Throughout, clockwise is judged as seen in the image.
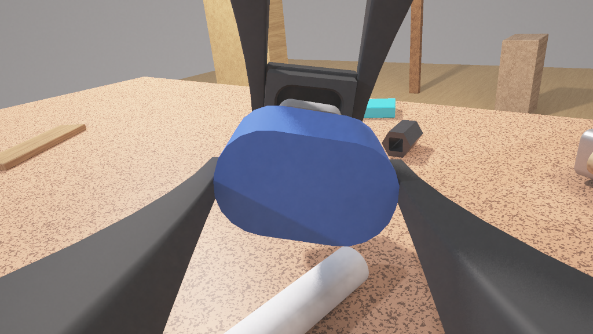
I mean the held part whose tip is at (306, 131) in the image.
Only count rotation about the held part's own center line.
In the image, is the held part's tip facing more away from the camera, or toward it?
Away

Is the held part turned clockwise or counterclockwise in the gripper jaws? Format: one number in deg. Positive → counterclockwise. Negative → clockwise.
-8
